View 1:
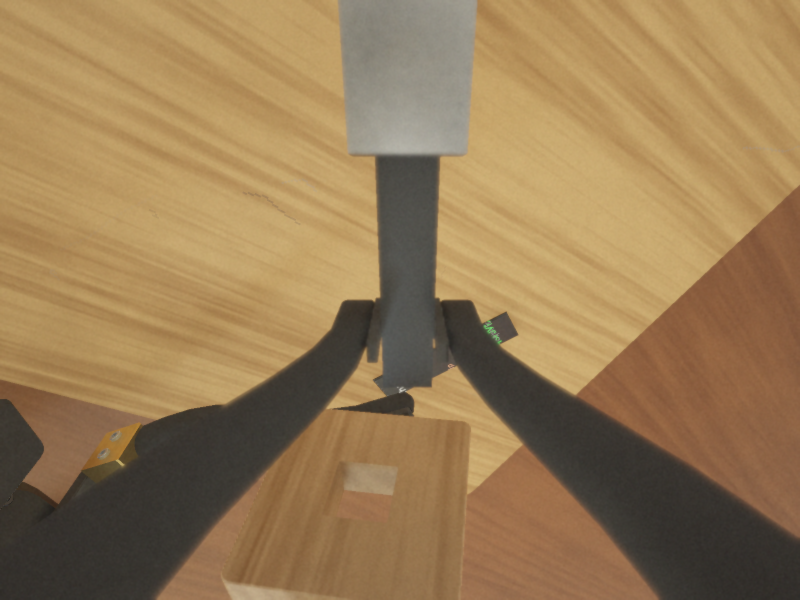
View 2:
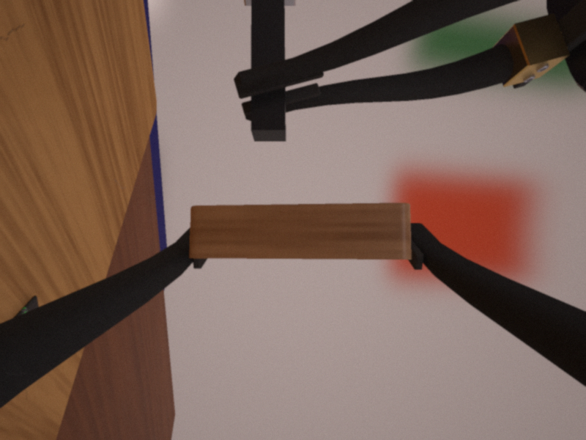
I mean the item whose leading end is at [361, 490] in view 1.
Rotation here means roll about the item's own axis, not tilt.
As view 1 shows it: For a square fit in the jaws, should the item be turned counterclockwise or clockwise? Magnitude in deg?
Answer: Counterclockwise, 6°

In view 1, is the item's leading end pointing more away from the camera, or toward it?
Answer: Toward
